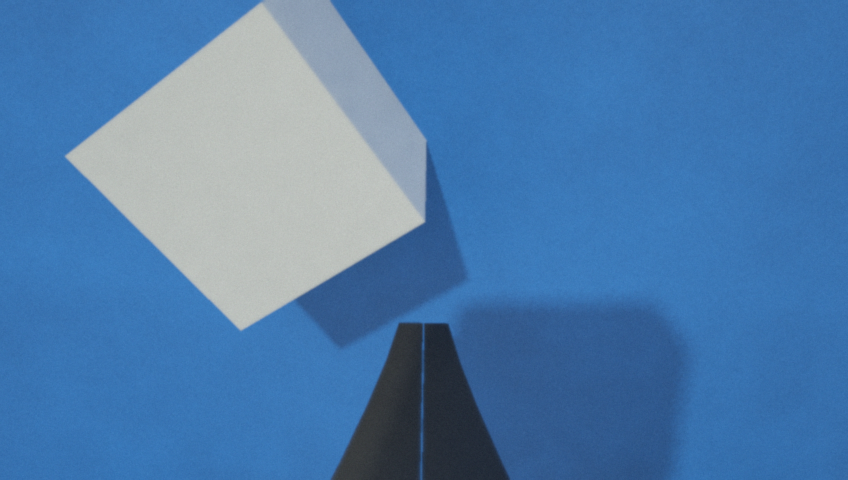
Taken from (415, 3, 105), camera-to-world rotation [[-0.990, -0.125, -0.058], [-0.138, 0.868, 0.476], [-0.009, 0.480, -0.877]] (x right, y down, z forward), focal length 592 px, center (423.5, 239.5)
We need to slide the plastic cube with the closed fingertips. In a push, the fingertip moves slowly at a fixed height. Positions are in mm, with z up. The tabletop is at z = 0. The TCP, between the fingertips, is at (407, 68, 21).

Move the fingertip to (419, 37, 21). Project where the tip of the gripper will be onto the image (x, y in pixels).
(368, 164)

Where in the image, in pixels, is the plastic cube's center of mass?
(278, 146)

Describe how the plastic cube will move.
It slides, and turns counterclockwise by about 25° (seen from above).

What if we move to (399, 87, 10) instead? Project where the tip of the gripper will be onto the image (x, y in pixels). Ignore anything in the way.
(447, 383)
